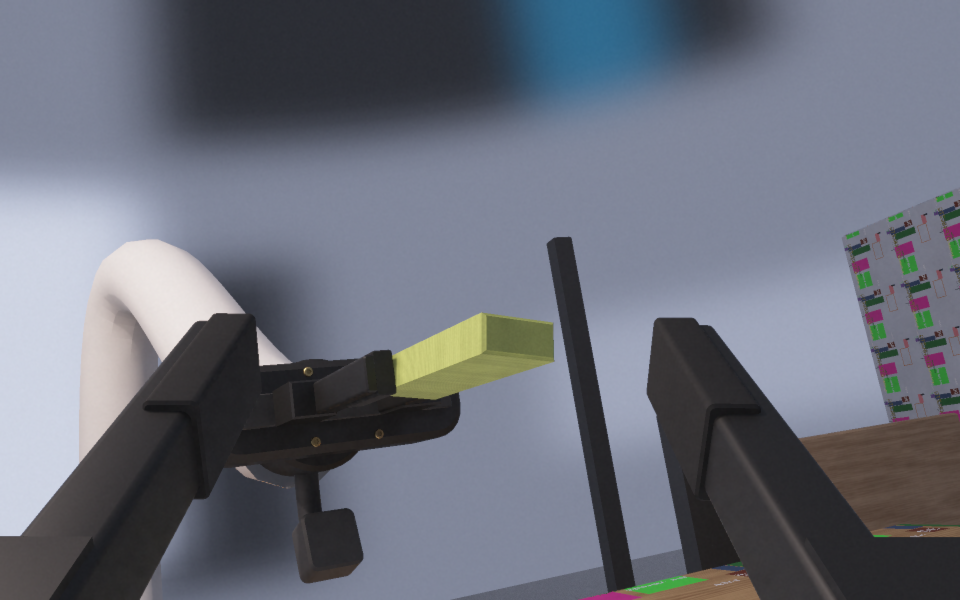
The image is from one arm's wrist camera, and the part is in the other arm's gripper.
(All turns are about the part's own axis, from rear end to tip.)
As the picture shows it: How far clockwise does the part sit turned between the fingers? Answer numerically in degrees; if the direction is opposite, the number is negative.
10

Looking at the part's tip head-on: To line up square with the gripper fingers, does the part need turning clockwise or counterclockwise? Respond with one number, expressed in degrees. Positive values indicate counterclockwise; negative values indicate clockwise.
10
